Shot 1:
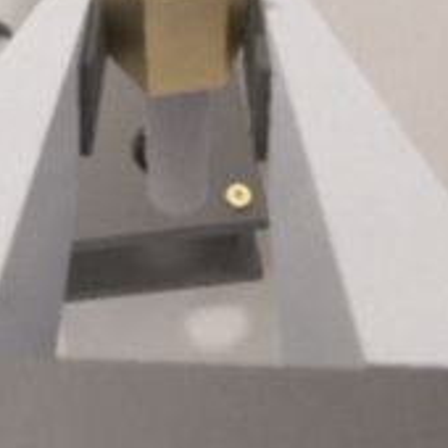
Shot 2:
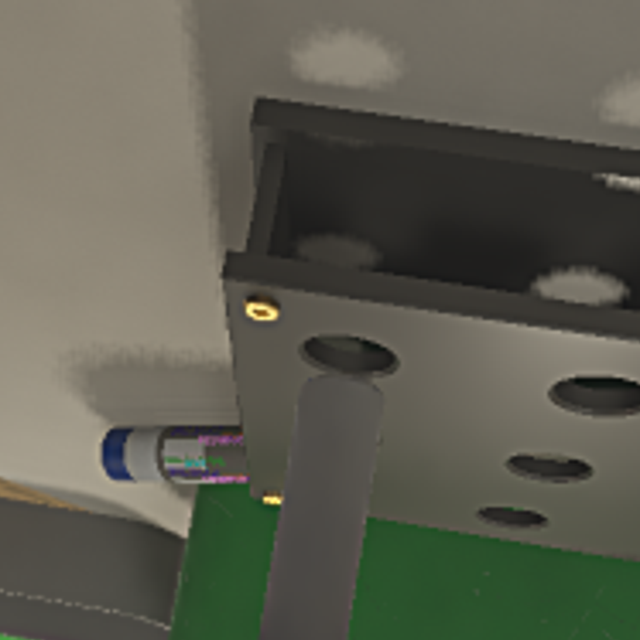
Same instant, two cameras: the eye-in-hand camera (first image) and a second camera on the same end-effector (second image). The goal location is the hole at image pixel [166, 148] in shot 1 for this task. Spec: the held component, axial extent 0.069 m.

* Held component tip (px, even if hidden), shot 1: (178,192)
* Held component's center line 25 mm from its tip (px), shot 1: (177,115)
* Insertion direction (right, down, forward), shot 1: [0.04, 0.64, 0.76]
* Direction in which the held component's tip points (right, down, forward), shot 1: [0.06, 0.65, 0.76]
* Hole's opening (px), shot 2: (348,357)
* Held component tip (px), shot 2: (343,387)
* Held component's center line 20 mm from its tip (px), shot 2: (319,536)
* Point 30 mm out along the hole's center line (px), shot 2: (311,556)
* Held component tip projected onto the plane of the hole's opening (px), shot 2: (359,303)
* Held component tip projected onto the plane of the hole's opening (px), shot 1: (177,223)
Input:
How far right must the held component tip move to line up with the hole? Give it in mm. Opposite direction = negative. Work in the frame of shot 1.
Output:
-2.4
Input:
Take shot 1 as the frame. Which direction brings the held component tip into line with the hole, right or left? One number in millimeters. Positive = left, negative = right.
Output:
2.4
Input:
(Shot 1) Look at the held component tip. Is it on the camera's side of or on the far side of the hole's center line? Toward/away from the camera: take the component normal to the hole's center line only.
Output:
Camera's side
